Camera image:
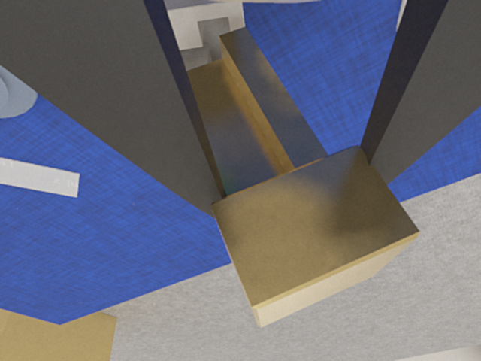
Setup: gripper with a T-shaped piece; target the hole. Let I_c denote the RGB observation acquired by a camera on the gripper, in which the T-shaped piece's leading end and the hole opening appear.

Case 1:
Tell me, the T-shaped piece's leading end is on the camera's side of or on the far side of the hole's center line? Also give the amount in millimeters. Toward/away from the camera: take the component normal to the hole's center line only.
2 mm to the camera's side
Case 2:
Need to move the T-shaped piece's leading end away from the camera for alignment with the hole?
yes
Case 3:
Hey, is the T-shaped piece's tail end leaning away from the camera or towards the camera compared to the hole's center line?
away
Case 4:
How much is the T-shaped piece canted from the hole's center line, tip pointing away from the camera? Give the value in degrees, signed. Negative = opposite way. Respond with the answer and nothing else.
-8
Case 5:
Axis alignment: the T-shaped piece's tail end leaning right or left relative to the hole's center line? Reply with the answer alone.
right
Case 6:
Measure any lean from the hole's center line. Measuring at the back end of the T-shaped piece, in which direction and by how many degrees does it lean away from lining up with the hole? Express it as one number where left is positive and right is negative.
-20°
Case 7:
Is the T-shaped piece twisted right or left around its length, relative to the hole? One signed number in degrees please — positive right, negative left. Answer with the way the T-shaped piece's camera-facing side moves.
0
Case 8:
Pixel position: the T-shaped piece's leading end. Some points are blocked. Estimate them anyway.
[212, 71]
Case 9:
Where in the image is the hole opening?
[196, 60]
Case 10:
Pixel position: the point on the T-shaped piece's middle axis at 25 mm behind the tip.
[232, 109]
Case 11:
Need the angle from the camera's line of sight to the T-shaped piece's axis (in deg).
45
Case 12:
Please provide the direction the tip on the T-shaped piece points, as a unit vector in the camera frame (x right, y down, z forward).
[-0.38, -0.80, 0.46]
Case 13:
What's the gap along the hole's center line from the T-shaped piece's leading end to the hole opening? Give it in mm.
13 mm
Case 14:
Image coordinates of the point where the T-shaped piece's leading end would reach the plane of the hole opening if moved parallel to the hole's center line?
[212, 56]
